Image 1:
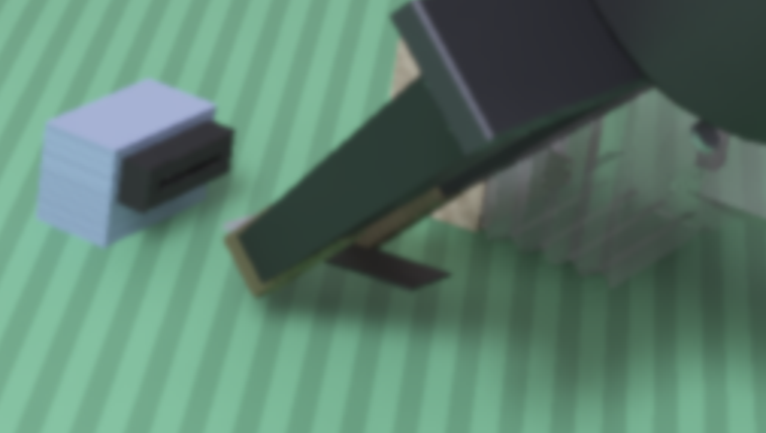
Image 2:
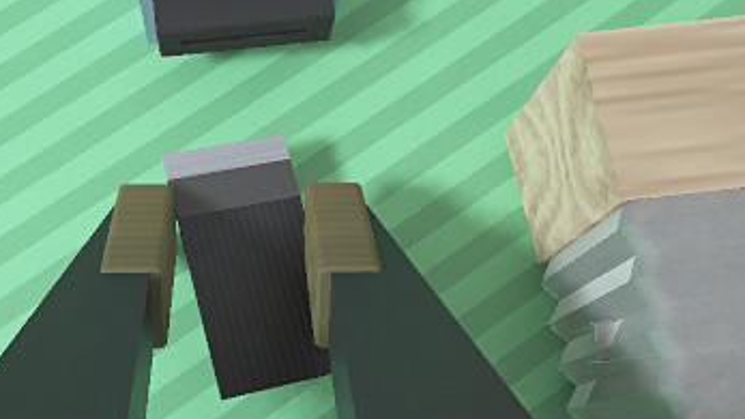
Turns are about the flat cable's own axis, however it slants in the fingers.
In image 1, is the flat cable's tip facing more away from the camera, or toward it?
away
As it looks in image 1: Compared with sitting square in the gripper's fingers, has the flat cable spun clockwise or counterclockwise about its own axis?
clockwise
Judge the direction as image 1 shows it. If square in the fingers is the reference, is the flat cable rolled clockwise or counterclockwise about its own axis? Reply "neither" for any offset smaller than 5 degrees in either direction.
clockwise
